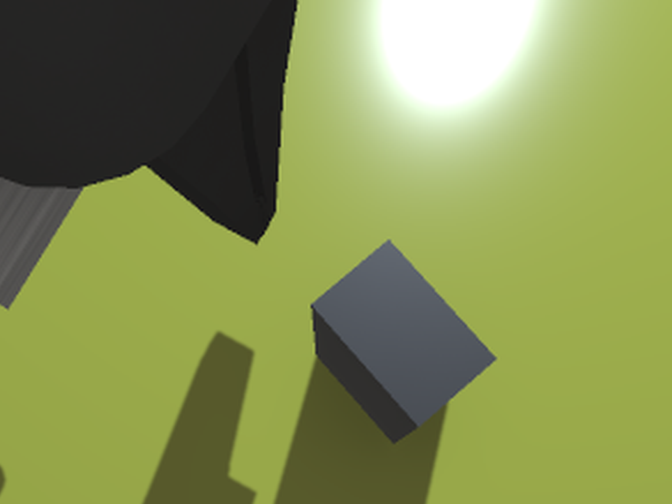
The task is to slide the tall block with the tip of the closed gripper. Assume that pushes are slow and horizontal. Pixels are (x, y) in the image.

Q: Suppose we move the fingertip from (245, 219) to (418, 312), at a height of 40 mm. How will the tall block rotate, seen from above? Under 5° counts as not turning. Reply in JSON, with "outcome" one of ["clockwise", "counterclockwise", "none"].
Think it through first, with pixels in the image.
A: In the image, it goes mostly right.
The center of mass is at (391, 356).
The push's line passes above the center of mass.
Pushing right, above the center of mass, turns it clockwise.
Answer: {"outcome": "clockwise"}
